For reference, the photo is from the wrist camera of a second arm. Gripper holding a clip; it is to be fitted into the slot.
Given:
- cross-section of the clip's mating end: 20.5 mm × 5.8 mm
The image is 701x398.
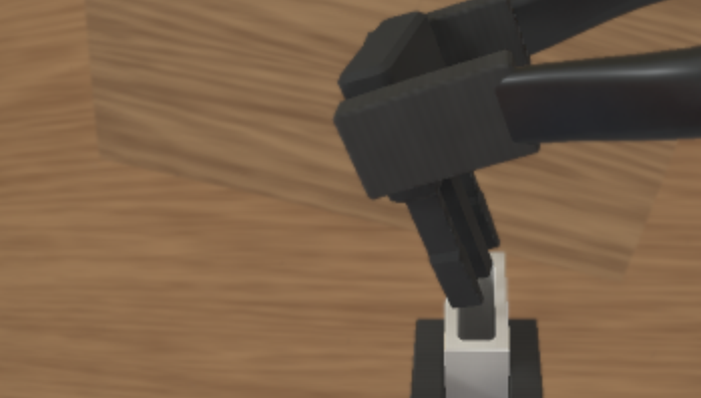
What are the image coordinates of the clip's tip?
(477, 273)

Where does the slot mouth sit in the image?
(476, 297)

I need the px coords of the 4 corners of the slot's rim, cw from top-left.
(458, 258), (494, 258), (496, 340), (456, 340)

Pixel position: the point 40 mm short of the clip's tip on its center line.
(396, 75)

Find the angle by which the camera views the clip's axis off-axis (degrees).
56.9 degrees

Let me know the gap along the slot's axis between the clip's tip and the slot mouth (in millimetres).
6 mm

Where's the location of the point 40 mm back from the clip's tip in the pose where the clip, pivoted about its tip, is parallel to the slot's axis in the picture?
(476, 77)

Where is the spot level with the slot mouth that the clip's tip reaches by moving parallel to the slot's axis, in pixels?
(477, 297)

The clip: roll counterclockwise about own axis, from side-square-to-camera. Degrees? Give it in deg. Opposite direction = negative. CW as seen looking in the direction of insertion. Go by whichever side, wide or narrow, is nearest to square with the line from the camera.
-24.3

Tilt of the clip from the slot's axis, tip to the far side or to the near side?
Near side

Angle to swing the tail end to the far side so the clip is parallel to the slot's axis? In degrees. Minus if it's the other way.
-7.7

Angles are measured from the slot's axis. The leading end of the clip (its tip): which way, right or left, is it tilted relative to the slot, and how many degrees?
Right, 18.3°

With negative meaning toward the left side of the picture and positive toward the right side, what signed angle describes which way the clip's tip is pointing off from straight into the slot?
+18.3°

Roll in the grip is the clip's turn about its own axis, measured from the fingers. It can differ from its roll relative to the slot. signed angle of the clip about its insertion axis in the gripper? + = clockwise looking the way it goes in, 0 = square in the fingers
+10.6°

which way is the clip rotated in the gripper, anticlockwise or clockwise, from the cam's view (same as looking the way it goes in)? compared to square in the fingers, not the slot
clockwise

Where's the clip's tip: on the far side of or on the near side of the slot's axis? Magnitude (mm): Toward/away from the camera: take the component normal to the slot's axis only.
0 mm

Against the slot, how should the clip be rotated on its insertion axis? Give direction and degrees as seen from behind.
Anticlockwise 10.6°

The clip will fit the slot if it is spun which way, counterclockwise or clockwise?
counterclockwise
